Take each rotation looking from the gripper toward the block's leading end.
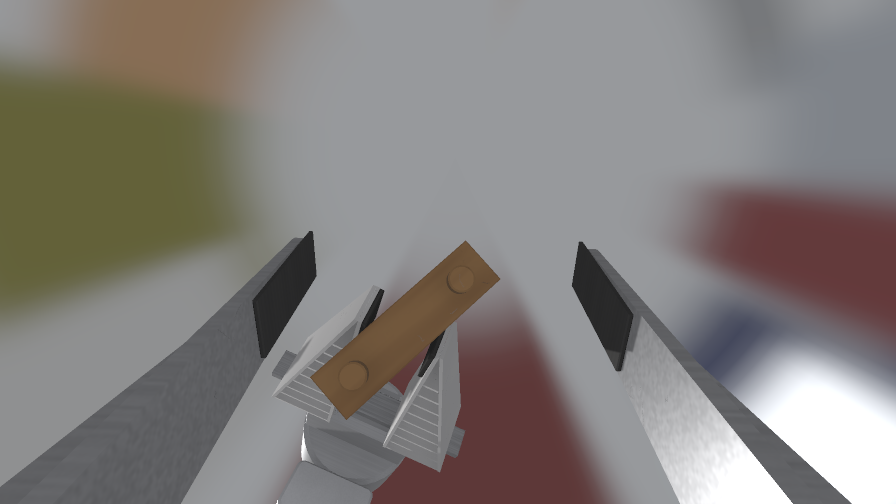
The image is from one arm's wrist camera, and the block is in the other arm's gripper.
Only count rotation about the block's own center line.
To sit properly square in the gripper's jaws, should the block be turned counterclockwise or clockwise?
clockwise
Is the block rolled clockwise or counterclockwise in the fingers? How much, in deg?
24° counterclockwise
